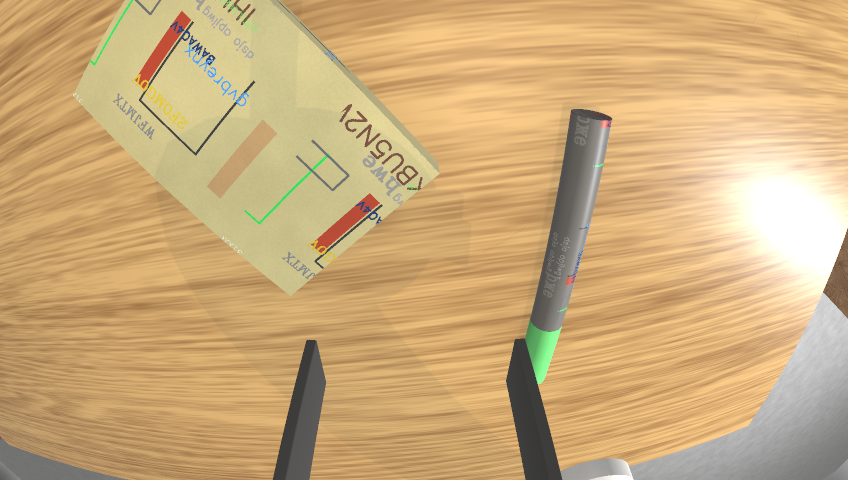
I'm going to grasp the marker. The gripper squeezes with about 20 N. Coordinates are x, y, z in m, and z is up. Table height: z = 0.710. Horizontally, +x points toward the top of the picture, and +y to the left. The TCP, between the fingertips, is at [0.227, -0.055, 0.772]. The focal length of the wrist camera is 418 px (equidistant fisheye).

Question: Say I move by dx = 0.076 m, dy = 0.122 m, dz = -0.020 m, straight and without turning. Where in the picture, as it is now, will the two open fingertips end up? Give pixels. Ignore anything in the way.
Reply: [19, 150] and [124, 129]

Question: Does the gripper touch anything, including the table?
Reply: No.
